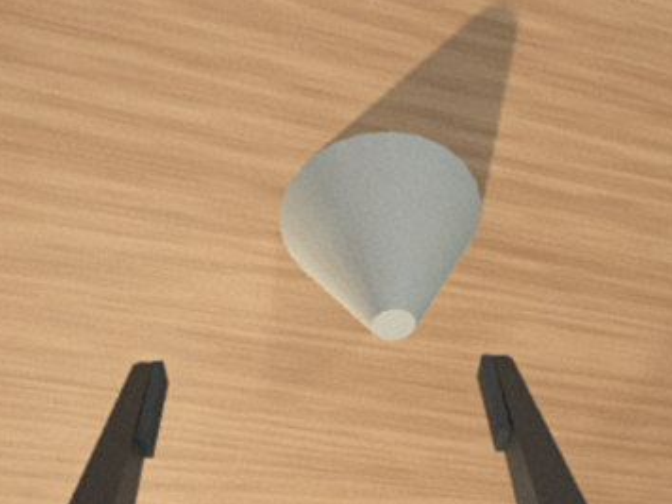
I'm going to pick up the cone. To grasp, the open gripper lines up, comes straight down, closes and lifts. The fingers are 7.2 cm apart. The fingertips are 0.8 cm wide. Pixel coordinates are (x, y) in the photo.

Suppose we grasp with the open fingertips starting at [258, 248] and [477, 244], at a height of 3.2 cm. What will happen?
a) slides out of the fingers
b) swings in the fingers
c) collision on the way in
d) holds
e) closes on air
a
